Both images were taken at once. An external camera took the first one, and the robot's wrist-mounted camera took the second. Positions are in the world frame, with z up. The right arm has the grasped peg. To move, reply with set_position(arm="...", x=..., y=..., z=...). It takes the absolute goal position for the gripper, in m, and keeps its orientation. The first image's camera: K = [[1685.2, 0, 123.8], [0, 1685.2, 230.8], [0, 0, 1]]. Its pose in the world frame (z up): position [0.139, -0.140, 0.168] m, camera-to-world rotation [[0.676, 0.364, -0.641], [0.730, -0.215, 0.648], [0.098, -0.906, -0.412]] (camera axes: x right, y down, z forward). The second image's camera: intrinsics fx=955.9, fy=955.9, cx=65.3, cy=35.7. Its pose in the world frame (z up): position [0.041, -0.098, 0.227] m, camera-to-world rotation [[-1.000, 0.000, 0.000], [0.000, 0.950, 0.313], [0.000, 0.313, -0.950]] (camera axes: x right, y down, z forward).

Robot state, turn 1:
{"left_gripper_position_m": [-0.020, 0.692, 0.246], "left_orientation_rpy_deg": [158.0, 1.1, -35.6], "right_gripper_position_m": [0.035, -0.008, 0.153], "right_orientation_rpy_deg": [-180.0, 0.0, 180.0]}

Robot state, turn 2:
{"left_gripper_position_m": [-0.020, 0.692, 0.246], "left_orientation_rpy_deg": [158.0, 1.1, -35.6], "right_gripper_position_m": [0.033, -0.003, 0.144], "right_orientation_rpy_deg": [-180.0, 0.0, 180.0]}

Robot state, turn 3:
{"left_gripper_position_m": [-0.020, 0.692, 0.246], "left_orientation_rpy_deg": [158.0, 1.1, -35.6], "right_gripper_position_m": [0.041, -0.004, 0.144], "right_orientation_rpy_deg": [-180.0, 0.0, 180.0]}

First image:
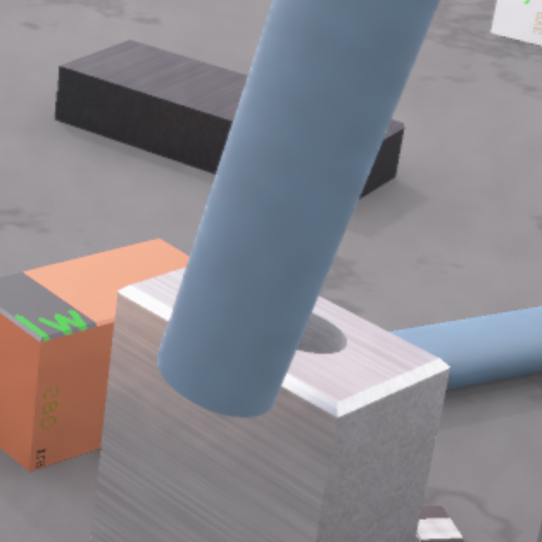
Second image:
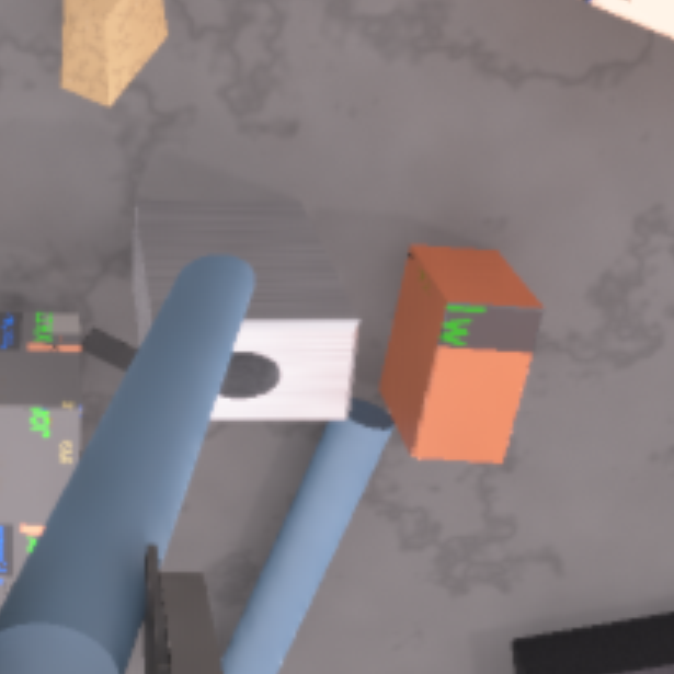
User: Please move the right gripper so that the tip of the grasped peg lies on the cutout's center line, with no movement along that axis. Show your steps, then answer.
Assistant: Now at [0.041, -0.004, 0.144]
Move by [-0.007, 0.025, 0.000]
x: 0.041 - 0.007 = 0.034
y: -0.004 + 0.025 = 0.021
z: 0.144 + 0.000 = 0.144
Final answer: set_position(arm="right", x=0.034, y=0.021, z=0.144)

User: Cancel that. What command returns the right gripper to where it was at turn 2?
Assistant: set_position(arm="right", x=0.033, y=-0.003, z=0.144)

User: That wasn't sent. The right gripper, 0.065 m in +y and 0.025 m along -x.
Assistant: set_position(arm="right", x=0.016, y=0.061, z=0.144)
